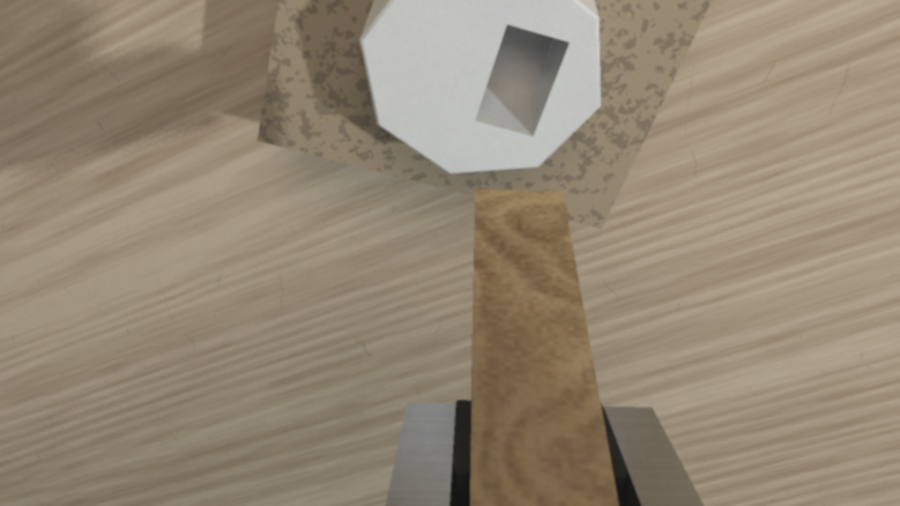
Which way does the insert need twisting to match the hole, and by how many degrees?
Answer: Clockwise, 15°
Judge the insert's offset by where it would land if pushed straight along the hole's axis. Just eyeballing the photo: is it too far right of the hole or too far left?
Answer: It's too far left.
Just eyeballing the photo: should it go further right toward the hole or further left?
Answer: It should go further right.
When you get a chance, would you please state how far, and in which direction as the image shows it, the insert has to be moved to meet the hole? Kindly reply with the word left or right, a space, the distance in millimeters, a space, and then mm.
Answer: right 2 mm
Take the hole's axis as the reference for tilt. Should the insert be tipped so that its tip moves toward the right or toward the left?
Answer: Its tip should move toward the right.
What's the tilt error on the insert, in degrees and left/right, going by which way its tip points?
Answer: 2° left
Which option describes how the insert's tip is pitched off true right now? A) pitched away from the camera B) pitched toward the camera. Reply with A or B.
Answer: A
